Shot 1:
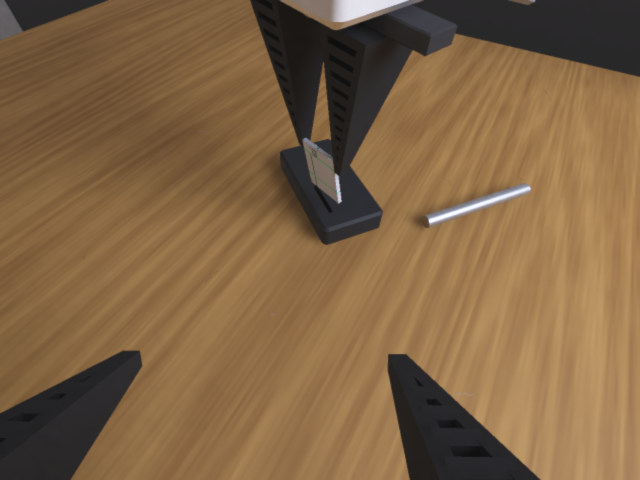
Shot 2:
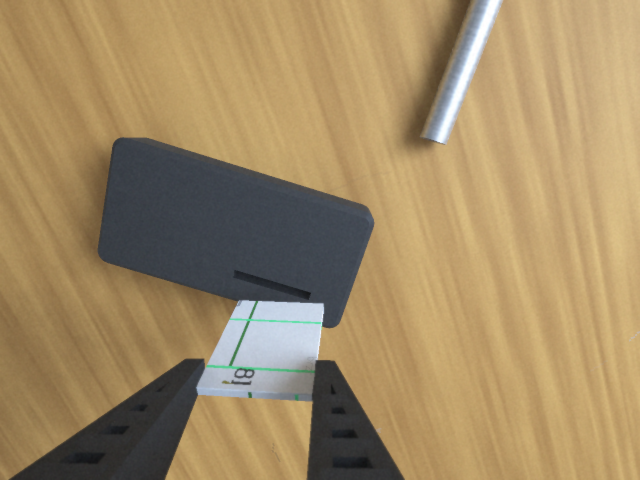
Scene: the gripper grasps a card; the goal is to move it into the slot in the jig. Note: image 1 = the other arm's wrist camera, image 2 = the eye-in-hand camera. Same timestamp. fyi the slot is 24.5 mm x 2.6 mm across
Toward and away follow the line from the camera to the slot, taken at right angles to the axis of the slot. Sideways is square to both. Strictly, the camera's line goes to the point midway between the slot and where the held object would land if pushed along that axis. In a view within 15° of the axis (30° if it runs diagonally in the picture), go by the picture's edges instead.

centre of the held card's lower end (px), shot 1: (326, 191)
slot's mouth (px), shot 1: (322, 198)
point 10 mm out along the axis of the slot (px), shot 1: (323, 186)
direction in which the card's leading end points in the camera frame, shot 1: [0.13, 0.55, 0.83]
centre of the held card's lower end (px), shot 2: (281, 304)
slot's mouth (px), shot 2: (271, 285)
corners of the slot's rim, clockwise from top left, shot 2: (234, 269), (311, 292), (308, 300), (232, 277)
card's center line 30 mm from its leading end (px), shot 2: (255, 387)
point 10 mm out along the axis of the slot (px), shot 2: (265, 298)
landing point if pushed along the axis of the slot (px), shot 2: (286, 290)
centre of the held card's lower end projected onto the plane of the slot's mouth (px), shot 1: (325, 203)
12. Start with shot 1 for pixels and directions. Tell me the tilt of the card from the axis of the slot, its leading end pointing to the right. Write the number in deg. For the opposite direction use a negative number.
8
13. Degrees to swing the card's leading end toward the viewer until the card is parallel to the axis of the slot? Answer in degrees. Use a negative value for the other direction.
5
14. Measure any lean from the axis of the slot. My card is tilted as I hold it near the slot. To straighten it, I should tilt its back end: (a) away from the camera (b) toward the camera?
a
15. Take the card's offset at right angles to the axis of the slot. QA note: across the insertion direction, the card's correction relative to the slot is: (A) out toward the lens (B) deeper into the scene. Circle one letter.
B
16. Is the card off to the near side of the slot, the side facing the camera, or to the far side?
near
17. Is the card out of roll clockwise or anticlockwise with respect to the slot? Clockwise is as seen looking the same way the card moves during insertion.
anticlockwise
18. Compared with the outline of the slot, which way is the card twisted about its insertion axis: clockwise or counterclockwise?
It's twisted counterclockwise.
